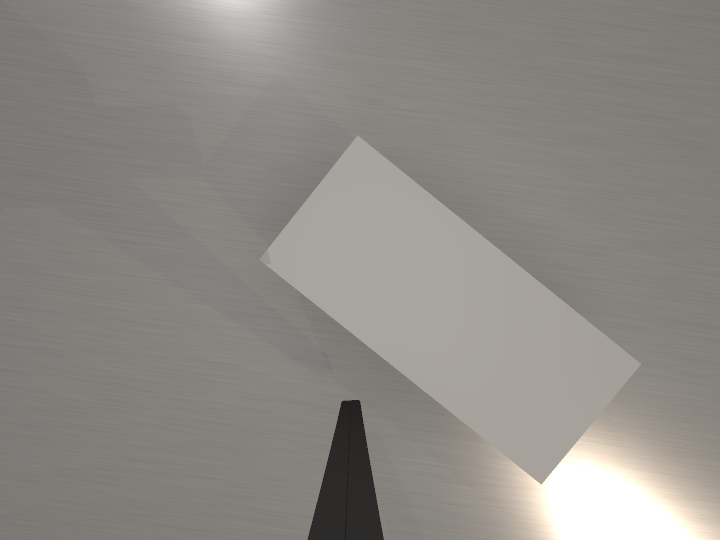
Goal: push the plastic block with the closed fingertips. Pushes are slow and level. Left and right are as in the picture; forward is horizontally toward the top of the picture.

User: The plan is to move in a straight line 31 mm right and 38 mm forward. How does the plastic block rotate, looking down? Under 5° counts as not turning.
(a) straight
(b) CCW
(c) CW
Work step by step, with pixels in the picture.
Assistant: The push goes from [351, 405] to [429, 311].
In the picture, it goes mostly up.
The center of mass is at [438, 305].
The push's line passes through the center of mass.
Pushing up, through the center of mass, slides it with almost no turn.
Answer: a
